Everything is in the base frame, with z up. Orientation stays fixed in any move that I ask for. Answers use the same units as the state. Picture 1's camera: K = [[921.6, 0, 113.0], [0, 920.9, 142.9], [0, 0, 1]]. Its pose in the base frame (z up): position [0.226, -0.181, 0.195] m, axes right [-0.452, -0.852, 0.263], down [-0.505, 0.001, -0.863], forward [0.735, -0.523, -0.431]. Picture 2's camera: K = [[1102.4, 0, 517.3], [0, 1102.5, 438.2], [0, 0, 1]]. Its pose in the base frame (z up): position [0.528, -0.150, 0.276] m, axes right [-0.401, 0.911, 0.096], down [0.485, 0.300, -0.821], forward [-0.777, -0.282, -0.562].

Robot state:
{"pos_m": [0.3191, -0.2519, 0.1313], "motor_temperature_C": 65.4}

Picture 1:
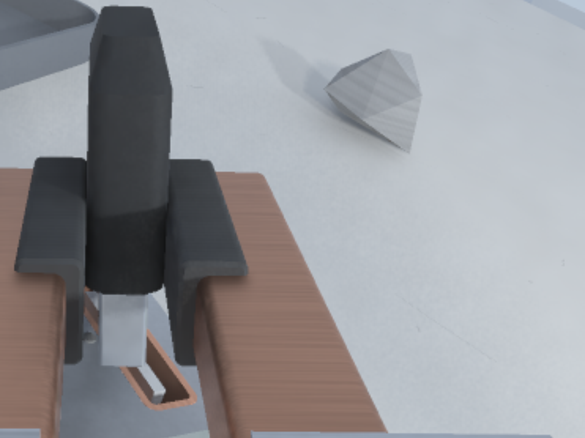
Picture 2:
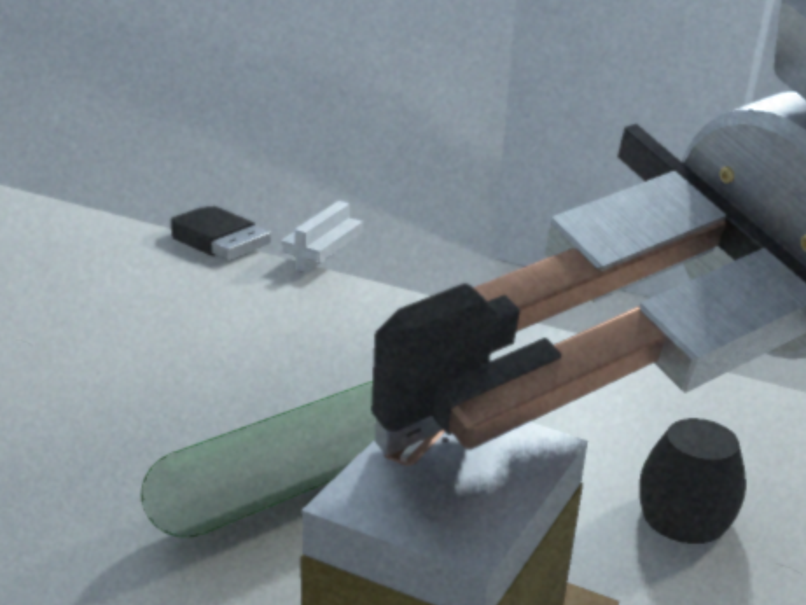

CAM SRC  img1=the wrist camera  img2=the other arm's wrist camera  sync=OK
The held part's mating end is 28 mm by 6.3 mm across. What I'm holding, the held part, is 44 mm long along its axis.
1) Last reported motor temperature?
65.4 C
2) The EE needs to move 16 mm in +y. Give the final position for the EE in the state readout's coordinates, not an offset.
[0.3191, -0.2359, 0.1313]
